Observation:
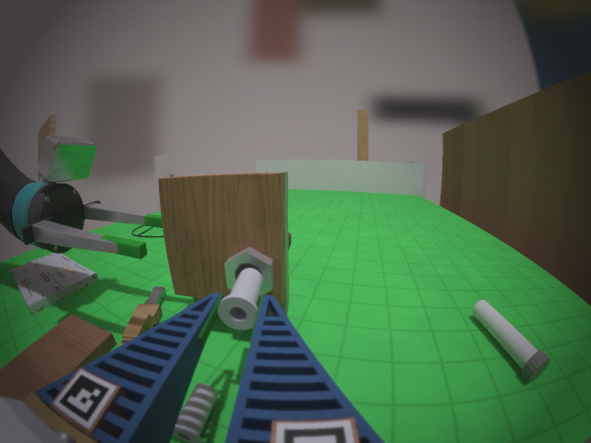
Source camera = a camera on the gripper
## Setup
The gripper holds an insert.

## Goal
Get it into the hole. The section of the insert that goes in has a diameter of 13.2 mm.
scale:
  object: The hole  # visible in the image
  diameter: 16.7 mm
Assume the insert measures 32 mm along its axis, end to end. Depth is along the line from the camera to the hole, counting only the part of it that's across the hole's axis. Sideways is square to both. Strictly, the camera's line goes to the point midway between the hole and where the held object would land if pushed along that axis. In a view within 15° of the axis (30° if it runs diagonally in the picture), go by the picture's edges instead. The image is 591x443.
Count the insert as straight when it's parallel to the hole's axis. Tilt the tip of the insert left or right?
Right
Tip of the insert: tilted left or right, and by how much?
Left by 2°
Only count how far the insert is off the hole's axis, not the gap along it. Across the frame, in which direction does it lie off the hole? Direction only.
right
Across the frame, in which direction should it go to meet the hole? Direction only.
left
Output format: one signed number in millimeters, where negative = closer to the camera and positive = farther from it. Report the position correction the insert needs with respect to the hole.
5.1
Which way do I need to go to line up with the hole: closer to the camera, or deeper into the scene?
Deeper into the scene.
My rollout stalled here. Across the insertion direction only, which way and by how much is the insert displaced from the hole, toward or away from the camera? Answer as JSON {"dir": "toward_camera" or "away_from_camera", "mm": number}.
{"dir": "toward_camera", "mm": 5.1}
